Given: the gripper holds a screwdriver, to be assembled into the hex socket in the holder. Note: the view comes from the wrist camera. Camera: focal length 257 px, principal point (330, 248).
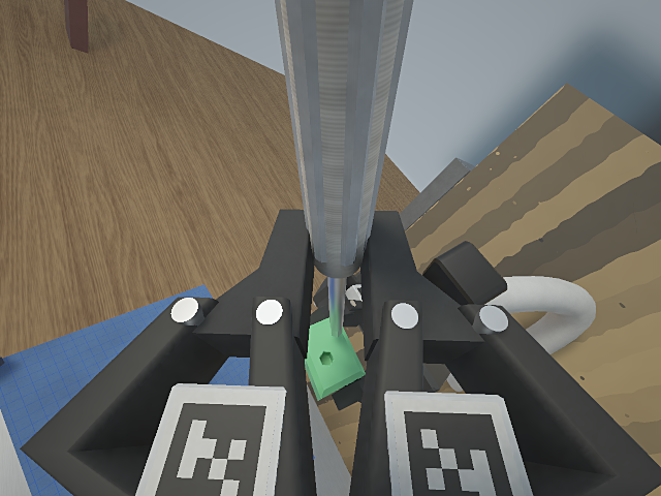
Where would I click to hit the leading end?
(336, 331)
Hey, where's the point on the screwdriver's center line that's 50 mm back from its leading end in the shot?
(337, 284)
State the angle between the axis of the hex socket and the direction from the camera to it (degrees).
12°
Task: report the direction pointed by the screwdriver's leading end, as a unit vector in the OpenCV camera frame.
[0.01, 0.57, 0.82]
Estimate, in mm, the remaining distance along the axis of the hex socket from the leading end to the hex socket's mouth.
Hard to tell when looking along the axis: probably 3 to 18 mm. A look from the side would settle it.
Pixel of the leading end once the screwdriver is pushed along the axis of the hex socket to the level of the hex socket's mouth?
(334, 335)
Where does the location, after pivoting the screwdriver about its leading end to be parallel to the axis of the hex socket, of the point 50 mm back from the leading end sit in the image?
(358, 287)
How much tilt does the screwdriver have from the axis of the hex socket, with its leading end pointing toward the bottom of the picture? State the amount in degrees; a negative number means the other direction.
1
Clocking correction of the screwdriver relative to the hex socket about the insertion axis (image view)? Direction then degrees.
CCW 13 deg
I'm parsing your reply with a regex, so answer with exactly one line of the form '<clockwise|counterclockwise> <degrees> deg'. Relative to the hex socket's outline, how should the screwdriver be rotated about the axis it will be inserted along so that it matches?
counterclockwise 13 deg
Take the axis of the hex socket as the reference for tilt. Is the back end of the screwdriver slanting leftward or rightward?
It slants leftward.
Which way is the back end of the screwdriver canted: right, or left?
It's canted left.
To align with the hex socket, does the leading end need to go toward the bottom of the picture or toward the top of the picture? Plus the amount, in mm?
down, 10.9 mm
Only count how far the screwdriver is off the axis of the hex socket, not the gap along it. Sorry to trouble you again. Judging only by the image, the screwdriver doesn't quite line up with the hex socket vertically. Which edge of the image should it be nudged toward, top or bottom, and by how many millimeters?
Bottom, 10.9 mm
